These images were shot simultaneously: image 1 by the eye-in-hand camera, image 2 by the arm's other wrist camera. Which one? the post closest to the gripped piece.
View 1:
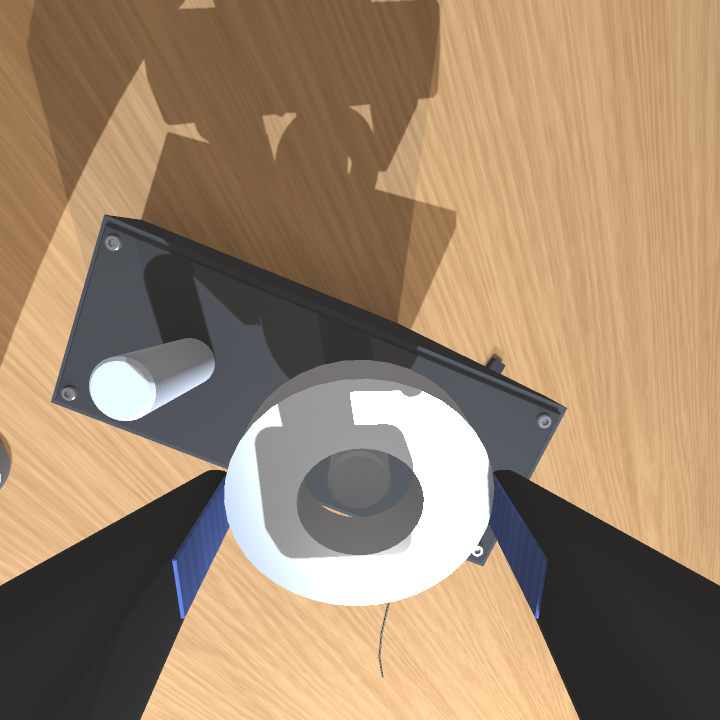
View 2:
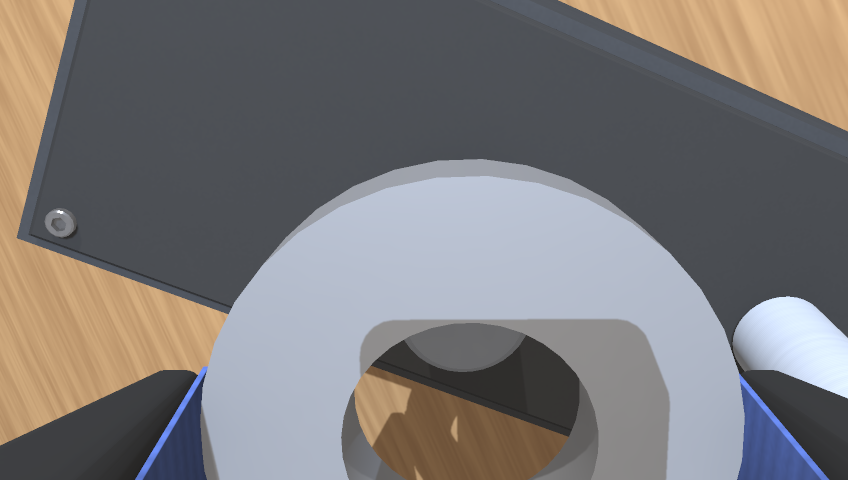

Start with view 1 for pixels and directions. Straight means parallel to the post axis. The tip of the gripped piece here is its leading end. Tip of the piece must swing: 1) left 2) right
2
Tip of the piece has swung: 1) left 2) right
1
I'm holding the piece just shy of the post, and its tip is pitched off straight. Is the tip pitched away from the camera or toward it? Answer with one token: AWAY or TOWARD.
TOWARD
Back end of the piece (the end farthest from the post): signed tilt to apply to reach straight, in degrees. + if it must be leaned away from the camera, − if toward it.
-8°
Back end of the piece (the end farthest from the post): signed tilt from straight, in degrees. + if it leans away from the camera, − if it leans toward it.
8°
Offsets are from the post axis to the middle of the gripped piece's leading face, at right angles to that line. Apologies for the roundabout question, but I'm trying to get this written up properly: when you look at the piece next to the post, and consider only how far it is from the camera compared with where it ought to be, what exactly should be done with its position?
Move it farther from the camera
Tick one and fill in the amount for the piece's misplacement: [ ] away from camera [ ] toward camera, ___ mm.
Toward camera, 7.1 mm
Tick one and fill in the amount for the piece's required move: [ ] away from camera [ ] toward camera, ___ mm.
Away from camera, 7.1 mm
